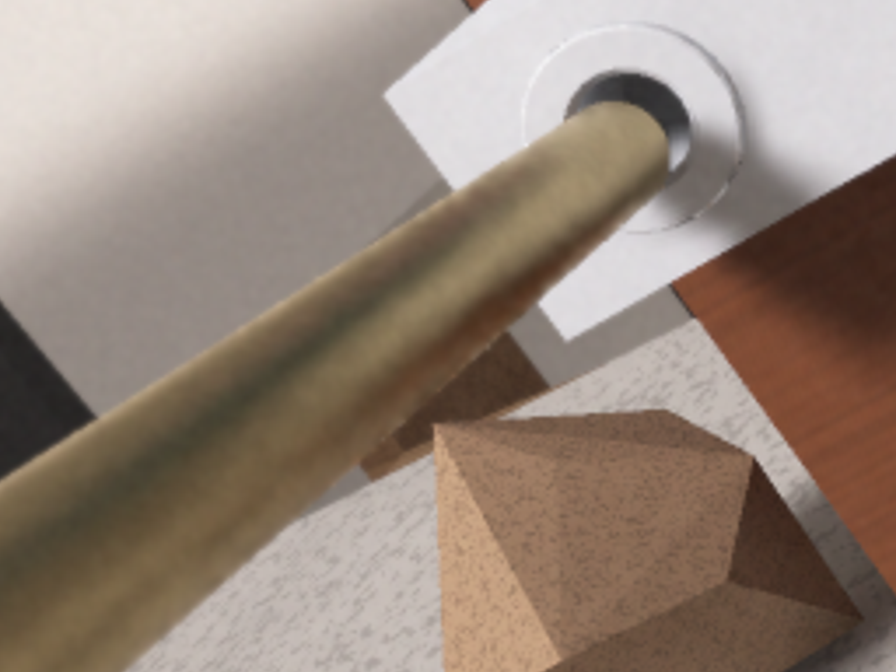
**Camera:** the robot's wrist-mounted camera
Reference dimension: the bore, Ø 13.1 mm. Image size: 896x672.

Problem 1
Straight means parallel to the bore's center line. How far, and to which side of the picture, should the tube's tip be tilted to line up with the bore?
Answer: 3° to the left
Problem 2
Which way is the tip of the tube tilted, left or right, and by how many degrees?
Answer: Right, 3 degrees
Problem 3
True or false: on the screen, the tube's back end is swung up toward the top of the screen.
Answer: True
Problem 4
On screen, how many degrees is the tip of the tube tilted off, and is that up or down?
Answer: 9°, down
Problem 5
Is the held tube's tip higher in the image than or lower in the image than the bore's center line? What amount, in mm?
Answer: 0.0 mm
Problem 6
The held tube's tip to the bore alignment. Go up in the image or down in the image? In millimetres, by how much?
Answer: 0.0 mm
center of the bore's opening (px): (631, 131)
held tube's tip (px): (614, 156)
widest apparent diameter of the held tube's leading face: 113 px
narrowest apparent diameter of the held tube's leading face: 108 px
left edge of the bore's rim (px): (572, 131)
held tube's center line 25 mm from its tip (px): (527, 222)
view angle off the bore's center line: 26°
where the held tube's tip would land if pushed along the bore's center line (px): (631, 132)
